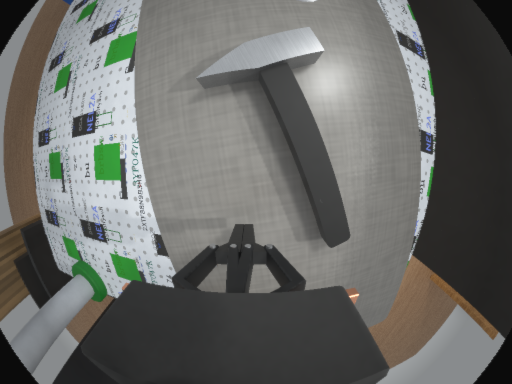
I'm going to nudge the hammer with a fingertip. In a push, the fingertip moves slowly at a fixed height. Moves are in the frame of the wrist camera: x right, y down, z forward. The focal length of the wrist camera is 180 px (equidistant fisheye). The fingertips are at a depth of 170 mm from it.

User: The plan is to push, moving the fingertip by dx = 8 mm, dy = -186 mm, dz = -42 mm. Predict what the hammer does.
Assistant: It slides, and turns clockwise by about 40° (seen from above).

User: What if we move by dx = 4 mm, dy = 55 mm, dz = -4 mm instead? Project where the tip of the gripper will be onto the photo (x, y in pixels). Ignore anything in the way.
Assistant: (248, 281)

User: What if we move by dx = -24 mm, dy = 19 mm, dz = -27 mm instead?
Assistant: (214, 256)
